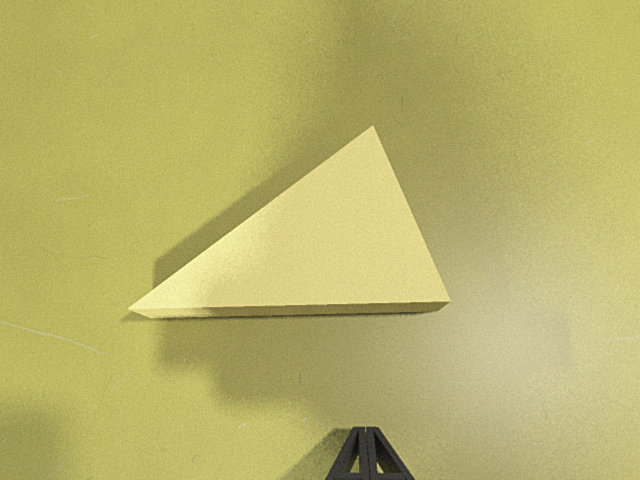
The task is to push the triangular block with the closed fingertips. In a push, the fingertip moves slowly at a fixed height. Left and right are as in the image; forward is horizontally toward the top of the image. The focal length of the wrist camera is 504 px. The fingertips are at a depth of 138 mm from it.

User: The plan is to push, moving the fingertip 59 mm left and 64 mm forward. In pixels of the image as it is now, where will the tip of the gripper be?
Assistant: (172, 221)

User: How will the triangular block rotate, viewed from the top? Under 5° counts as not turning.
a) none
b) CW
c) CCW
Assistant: b

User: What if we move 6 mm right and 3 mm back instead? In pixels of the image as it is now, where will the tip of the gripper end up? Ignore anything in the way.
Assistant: (386, 450)
